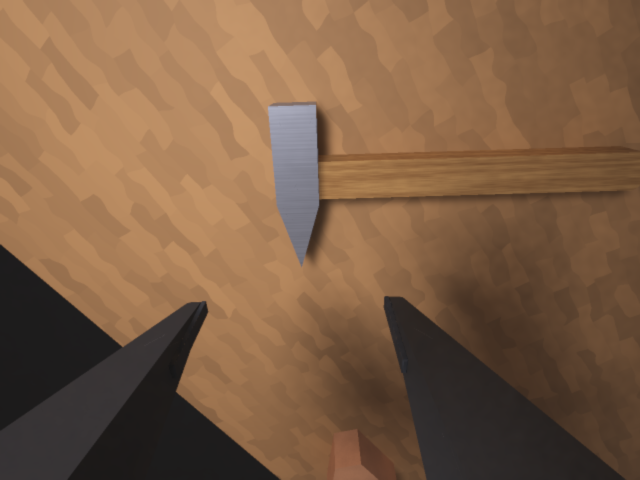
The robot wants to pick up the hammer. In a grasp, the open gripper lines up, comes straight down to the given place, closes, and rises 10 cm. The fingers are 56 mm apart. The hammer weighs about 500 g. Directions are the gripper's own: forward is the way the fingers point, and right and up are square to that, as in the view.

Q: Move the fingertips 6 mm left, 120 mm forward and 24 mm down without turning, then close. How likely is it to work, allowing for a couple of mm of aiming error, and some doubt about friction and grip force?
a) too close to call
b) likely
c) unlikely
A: a

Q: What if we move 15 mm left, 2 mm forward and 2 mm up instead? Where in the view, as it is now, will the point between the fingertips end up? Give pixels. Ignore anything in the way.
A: (247, 295)

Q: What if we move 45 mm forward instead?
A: (302, 241)

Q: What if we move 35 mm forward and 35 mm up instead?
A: (295, 167)

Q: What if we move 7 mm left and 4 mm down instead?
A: (275, 315)
